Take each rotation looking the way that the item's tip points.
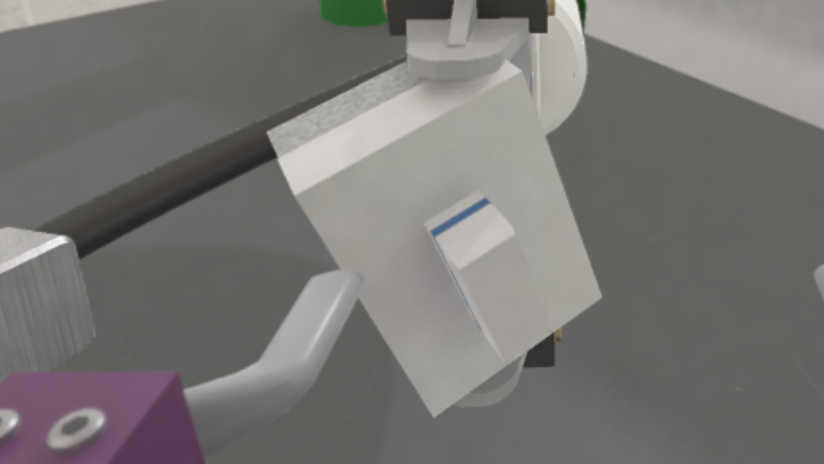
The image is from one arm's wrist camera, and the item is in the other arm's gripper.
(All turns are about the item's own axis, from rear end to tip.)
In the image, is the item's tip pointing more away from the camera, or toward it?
toward
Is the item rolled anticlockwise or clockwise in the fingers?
clockwise
